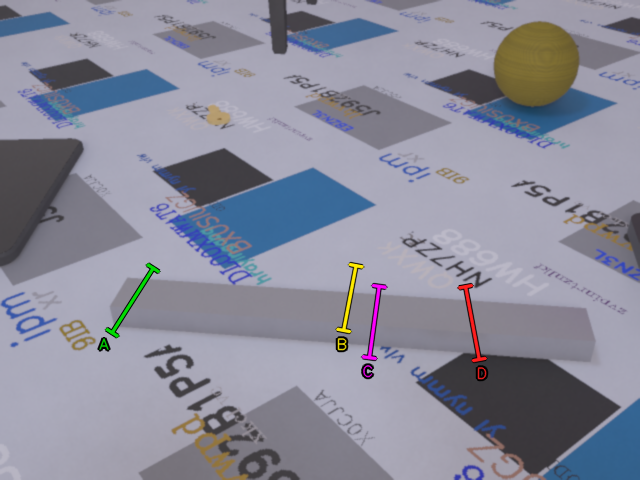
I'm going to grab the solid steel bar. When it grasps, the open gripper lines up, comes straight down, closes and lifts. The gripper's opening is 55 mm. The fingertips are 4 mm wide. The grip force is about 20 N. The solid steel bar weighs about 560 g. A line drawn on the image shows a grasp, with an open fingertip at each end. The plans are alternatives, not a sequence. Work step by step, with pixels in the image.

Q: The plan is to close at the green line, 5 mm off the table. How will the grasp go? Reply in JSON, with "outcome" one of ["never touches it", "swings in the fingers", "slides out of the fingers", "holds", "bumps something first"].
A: Open fingertips: (112, 332) and (153, 268)
Way in: clear.
The fingers overlap it by 8 mm from their tips.
Width at the pads: 23 mm
Once gripped, the pads press on it head-on.
Weight: about 560 g
Center of mass: (345, 317), 112 mm horizontally from the middle of where it's gripped
That's more twist than the pads can resist.
Answer: {"outcome": "swings in the fingers"}

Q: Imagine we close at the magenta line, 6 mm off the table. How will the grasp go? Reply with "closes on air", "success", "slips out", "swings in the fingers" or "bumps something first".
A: Open fingertips: (369, 357) and (379, 286)
Way in: clear.
The fingers overlap it by 7 mm from their tips.
Width at the pads: 24 mm
Once gripped, the pads press on it head-on.
Weight: about 560 g
Center of mass: (345, 317), 14 mm horizontally from the middle of where it's gripped
The pads can hold that.
Answer: success
